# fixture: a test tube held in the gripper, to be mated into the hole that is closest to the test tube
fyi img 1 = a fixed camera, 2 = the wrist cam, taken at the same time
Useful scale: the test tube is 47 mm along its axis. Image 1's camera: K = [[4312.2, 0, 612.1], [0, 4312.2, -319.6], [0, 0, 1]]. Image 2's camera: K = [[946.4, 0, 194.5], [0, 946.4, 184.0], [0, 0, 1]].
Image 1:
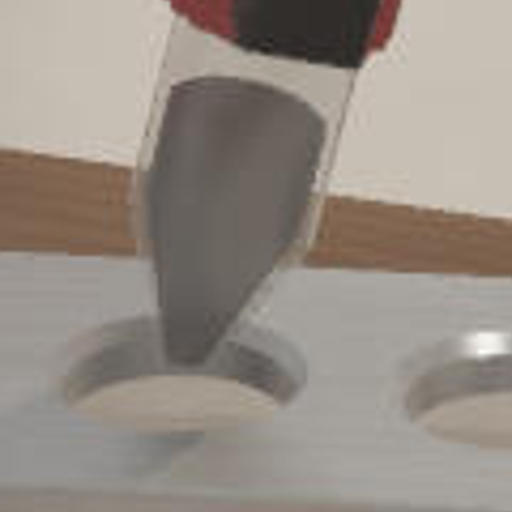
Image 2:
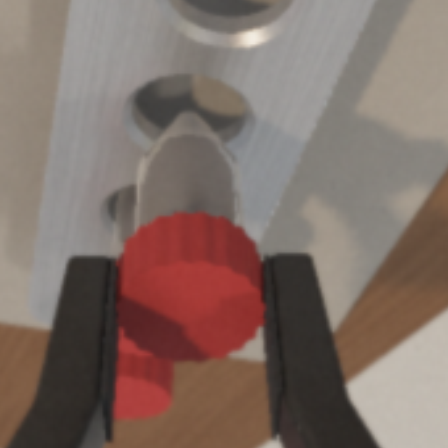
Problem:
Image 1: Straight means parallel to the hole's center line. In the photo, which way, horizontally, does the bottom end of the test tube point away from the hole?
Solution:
Left
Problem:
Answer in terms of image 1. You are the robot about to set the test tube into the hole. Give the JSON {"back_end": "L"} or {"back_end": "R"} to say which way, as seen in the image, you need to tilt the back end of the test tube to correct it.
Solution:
{"back_end": "L"}
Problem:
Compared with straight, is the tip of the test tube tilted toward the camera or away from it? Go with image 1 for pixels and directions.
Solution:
The tip is tilted 2.7° away from the camera.
